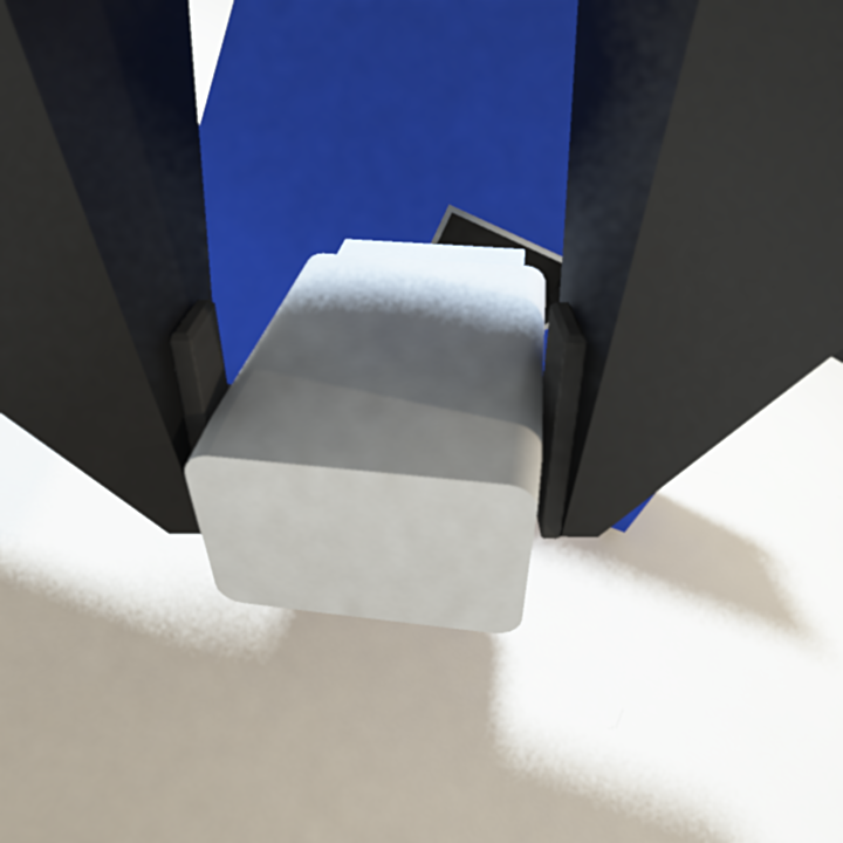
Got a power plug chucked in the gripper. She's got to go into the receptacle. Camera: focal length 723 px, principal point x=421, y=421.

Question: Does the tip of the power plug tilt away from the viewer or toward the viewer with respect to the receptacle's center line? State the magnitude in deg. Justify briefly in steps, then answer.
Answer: Tip at x=433, y=291
30 mm back along its center line: x=396, y=422
If it were straight, that would be at x=436, y=399
The difference has a component of 19.2 px away from the viewer
At about 8.22 px/mm, that's 19.2 / 8.22 = 2.3 mm
Its rear end leans asin(2.3 / 30) = 4° that way, so its tip points toward the viewer
Answer: Toward, 4°

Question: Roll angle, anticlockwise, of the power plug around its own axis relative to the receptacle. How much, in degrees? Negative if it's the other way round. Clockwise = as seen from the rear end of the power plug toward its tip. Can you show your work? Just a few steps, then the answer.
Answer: Across its tip, its midline runs from x=349, y=285 to x=520, y=297
Matched to the receptacle, that would run from x=354, y=253 to x=510, y=327
So it's rolled about 24° anticlockwise
Answer: 24

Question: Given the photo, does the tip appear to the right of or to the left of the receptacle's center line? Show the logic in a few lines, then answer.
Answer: Tip at x=433, y=291, receptacle at x=498, y=281
Gap along the axis ≈ 20.1 mm
Pushed straight in, it lands at x=432, y=245
Its miss has a component of 60.5 px to the left
Scale that way ≈ 6.1 px/mm
Offset = 60.5 / 6.1 = 9.9 mm
Answer: Left

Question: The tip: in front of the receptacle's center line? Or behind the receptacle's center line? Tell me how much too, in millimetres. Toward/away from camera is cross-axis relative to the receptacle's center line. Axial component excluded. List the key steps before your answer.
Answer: Tip at x=433, y=291, receptacle at x=498, y=281
Gap along the axis ≈ 20.1 mm
Pushed straight in, it lands at x=432, y=245
Its miss has a component of 46.8 px toward the viewer
Scale that way ≈ 5.83 px/mm
Offset = 46.8 / 5.83 = 8.0 mm
Answer: In front, 8.0 mm

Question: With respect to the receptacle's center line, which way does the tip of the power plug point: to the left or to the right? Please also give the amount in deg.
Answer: Right, 9°

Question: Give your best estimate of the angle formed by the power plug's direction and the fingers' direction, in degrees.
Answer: 96°

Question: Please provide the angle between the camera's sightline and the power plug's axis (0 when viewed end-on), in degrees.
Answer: 28°

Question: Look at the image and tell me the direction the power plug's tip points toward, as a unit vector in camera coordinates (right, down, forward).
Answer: [0.14, -0.61, 0.78]
